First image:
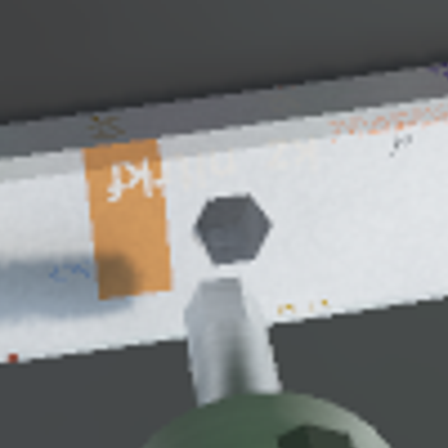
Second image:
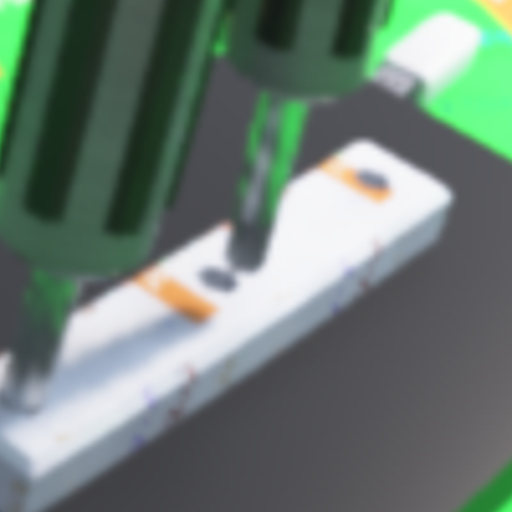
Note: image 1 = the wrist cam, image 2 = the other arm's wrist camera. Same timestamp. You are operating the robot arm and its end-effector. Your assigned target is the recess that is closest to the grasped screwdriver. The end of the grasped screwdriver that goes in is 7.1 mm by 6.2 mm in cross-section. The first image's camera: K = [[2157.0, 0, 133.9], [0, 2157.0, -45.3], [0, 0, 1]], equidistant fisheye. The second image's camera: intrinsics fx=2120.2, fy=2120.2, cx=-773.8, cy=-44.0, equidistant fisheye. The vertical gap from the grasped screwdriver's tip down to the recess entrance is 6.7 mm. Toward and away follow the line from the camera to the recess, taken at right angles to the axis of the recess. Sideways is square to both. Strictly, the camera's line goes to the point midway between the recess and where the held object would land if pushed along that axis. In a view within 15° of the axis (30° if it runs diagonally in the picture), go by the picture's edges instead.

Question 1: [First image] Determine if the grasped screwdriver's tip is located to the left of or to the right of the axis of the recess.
Left

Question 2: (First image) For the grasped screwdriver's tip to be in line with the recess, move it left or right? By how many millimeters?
3.6 mm right

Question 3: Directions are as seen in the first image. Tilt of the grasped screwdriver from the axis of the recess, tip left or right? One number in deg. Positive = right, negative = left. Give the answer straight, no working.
5

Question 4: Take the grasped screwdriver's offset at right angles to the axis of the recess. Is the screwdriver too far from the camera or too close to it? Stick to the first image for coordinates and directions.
Too far from the camera, by 3.6 mm.

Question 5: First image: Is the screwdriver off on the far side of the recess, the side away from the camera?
Yes
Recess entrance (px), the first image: x=231, y=230
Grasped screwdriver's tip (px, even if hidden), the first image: x=221, y=307
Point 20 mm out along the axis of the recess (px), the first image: x=273, y=321
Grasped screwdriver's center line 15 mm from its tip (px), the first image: x=235, y=382
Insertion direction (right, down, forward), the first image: [-0.14, -0.27, 0.95]
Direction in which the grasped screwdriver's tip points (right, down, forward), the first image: [-0.04, -0.27, 0.96]
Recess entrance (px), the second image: x=218, y=279
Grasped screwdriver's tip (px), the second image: x=243, y=263
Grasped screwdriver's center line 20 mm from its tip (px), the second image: x=270, y=156
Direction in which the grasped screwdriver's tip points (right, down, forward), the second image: [0.07, 0.86, 0.51]
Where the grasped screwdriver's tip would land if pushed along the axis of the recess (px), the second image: x=231, y=299
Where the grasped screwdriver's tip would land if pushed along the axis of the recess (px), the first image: x=209, y=277
